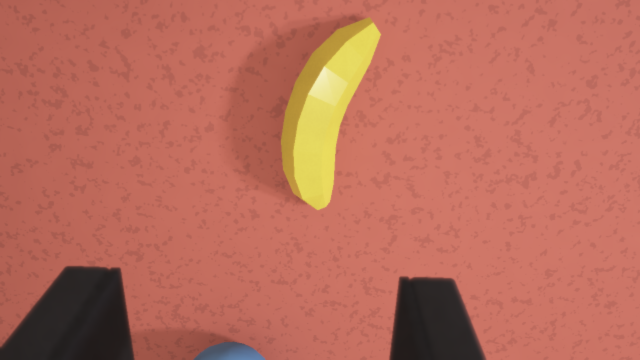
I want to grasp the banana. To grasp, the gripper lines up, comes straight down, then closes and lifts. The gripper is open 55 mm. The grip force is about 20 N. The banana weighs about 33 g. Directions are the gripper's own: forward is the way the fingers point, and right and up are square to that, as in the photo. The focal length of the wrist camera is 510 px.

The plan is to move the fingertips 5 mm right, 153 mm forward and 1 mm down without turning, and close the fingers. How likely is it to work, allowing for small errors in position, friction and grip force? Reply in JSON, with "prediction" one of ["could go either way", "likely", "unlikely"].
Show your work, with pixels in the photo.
Open fingertips: [248, 107] and [363, 111]
Their height above the table: 7 mm
Way in: clear.
The fingers overlap it by 16 mm from their tips.
Width at the pads: 29 mm
Once gripped, the pads press on it head-on.
Weight: about 33 g
Center of mass: [320, 119], 6 mm horizontally from the middle of where it's gripped
The pads can hold that.
Answer: {"prediction": "likely"}
